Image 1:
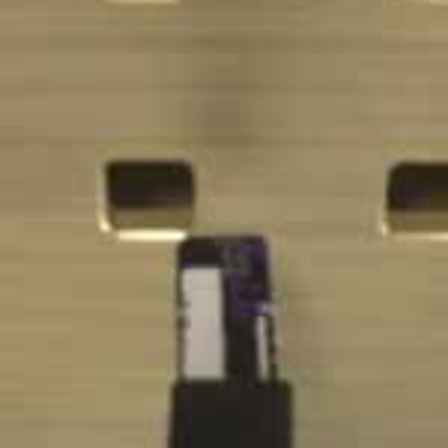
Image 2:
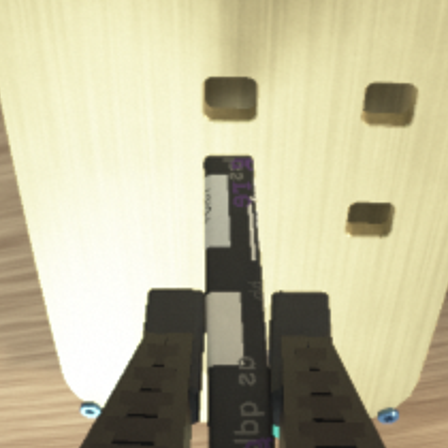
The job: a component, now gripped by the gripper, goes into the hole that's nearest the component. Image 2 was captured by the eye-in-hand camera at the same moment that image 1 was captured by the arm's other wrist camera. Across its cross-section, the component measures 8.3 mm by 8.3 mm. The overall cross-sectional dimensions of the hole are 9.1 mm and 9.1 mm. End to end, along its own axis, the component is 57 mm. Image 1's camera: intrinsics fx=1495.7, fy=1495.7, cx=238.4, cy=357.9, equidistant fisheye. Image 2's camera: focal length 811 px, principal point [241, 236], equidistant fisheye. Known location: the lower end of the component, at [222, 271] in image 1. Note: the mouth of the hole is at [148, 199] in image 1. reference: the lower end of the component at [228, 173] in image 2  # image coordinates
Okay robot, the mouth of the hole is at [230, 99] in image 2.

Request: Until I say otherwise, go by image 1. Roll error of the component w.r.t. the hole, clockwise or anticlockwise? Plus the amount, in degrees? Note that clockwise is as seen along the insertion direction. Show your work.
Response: Across its tip, its midline runs from [177, 272] to [267, 270]
Matched to the hole, that would run from [177, 272] to [267, 270]
So it's rolled about 0°
Answer: 0°
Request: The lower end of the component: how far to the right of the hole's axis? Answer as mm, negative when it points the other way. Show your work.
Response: Tip at [222, 271], hole at [148, 199]
Gap along the axis ≈ 10.7 mm
Pushed straight in, it lands at [224, 199]
Its miss has a component of 75.8 px to the right
Scale that way ≈ 10.23 px/mm
Offset = 75.8 / 10.23 = 7.4 mm
Answer: 7.4
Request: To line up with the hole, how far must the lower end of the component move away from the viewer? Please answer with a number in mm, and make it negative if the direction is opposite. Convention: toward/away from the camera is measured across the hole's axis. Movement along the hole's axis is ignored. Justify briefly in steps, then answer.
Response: Image 1: tip at [222, 271], hole at [148, 199]
Image 2: tip at [228, 173], hole at [230, 99]
Let g be the gap along the axis, d the offset away from image 1's camera, and s the offset to the right in image 1
s ≈ 7.4 mm
In image 1 it looks 6.0 mm out along the axis: 0.62 g + 0.78 d - 0.03 s = 6.0
In image 2 it looks 0.2 mm across the axis (right is positive): -1.0 d - 0.04 s = 0.2
Solving: g = 10.7 mm, d = -0.5 mm
Answer: 0.5
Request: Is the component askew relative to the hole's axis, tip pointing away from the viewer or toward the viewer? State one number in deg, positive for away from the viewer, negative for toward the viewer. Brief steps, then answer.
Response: Tip at [222, 271]
10 mm back along its center line: [225, 341]
If it were straight, that would be at [220, 346]
The difference has a component of 5.0 px toward the viewer
At about 8.26 px/mm, that's 5.0 / 8.26 = 0.6 mm
Its rear end leans asin(0.6 / 10) = 3° that way, so its tip points away from the viewer
Answer: 3
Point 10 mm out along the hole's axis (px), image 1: [142, 266]
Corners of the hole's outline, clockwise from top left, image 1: [99, 162], [194, 162], [196, 235], [105, 235]
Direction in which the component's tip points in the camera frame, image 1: [-0.03, -0.66, 0.75]
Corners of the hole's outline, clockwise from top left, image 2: [203, 77], [257, 78], [256, 121], [203, 120]
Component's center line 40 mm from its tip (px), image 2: [237, 375]
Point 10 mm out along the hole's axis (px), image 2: [228, 135]
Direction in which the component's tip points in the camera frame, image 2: [-0.04, -0.73, 0.68]
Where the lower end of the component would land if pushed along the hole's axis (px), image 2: [229, 134]
